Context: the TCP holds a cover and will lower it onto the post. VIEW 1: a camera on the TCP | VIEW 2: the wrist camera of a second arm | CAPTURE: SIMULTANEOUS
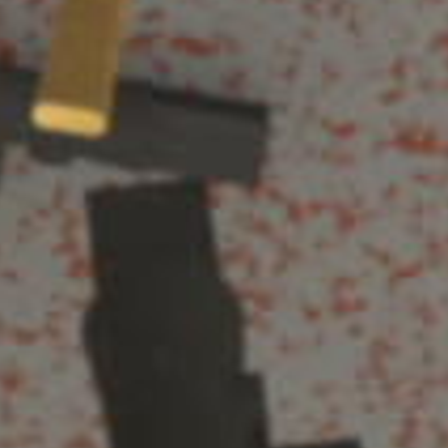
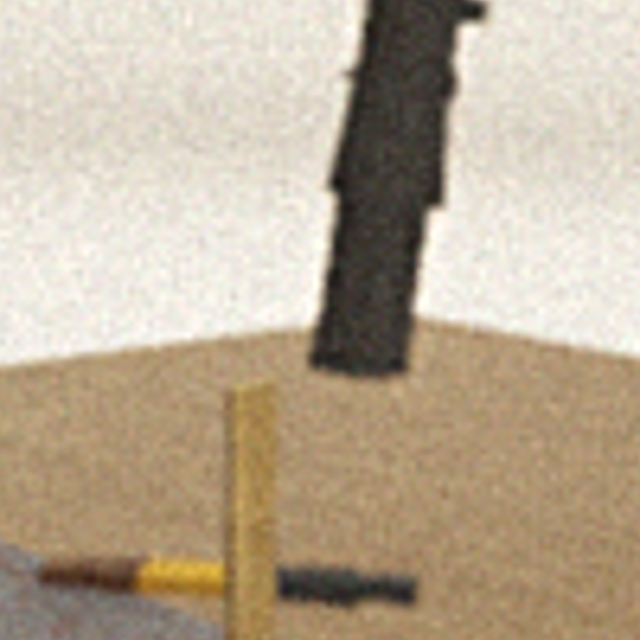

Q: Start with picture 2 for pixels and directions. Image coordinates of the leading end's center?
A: [357, 374]

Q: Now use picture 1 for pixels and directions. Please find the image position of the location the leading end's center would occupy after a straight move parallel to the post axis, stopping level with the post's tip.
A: [148, 206]

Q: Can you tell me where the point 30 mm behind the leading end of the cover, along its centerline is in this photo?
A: [177, 432]

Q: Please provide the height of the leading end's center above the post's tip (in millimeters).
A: 1 mm

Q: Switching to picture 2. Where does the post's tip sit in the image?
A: [254, 384]

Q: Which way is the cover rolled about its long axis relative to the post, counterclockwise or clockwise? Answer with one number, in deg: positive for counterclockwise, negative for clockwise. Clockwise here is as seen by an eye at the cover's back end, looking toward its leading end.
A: 13

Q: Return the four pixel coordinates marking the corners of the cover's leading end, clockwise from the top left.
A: [304, 370], [355, 367], [408, 378], [359, 381]

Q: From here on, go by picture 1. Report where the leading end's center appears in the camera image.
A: [147, 212]

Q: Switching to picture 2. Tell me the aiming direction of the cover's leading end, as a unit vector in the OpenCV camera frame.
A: [-0.15, 0.99, -0.02]

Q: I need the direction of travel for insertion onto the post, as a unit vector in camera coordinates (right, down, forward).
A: [-0.03, 1.00, 0.06]

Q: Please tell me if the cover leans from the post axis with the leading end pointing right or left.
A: Left

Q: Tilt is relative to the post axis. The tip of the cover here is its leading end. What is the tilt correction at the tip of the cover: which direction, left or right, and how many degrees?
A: Right, 7°

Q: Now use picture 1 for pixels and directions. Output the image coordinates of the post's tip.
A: [69, 119]

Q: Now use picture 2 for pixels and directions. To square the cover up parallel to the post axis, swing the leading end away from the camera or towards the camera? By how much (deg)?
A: Away, 4°

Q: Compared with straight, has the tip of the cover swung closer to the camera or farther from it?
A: closer

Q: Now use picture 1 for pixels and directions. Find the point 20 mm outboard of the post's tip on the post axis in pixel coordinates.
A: [45, 241]

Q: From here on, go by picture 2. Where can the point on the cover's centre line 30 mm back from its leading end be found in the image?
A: [405, 65]

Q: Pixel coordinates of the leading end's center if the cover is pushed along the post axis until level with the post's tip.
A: [357, 384]

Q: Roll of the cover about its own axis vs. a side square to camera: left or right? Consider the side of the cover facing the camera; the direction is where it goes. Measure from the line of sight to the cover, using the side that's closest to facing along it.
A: Left

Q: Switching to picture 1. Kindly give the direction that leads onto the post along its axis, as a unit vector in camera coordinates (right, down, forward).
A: [0.04, -0.63, 0.77]
